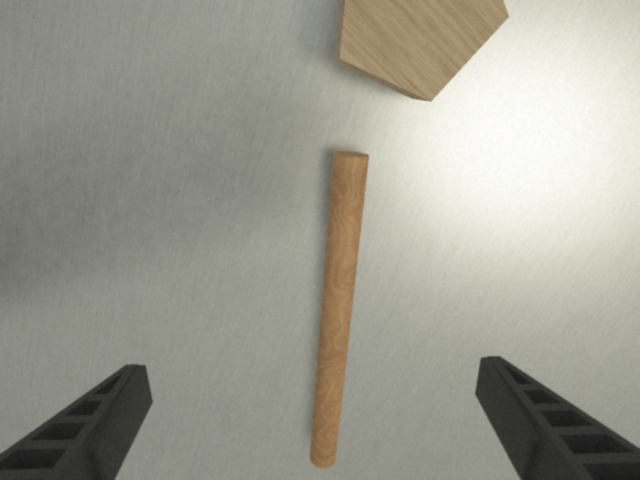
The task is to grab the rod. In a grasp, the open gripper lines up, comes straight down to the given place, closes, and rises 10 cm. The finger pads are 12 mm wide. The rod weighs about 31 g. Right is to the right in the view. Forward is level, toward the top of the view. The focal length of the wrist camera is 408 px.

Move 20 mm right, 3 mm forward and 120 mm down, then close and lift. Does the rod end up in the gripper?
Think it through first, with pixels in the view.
Open fingertips: (268, 223) and (428, 220)
Their height above the table: 8 mm
Way in: clear.
The fingers overlap it by 10 mm from their tips.
Width at the pads: 18 mm
Once gripped, the pads press on it about 5° from head-on.
Weight: about 31 g
Center of mass: (334, 328), 66 mm horizontally from the middle of where it's gripped
The pads can hold that.
Answer: Yes

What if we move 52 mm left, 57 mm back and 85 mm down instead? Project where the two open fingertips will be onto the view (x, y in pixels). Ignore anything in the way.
(124, 360) and (295, 356)
